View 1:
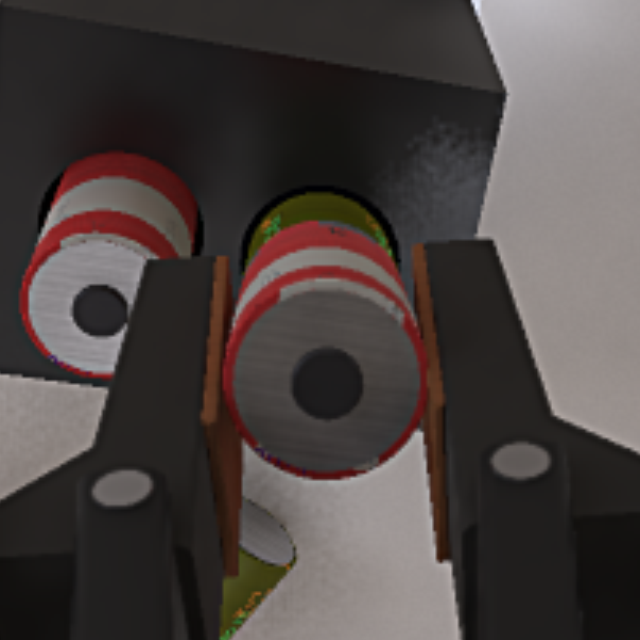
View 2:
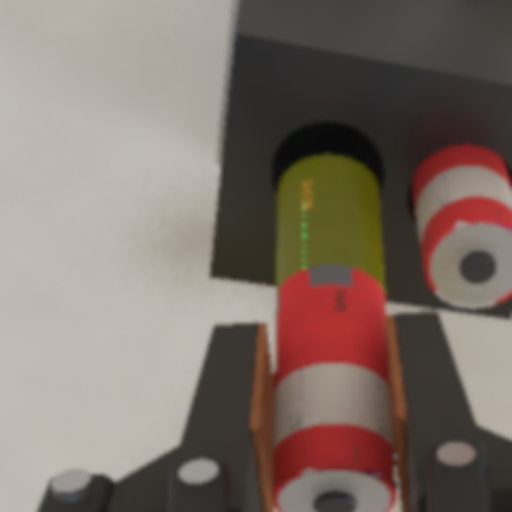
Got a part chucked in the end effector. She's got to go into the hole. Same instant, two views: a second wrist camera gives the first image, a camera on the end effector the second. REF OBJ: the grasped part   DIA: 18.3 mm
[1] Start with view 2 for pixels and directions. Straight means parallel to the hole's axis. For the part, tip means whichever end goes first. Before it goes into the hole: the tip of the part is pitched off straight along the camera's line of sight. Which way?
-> Toward the lens
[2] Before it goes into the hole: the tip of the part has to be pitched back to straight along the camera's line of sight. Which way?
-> Away from the lens
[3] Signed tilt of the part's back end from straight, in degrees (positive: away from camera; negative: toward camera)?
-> +14°
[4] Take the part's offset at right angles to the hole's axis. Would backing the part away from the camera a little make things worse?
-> Yes
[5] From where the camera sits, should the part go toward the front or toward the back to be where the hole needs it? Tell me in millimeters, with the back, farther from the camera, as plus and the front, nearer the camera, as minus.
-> -1.4 mm
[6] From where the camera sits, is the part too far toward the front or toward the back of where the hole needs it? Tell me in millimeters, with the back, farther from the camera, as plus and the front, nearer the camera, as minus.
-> +1.4 mm
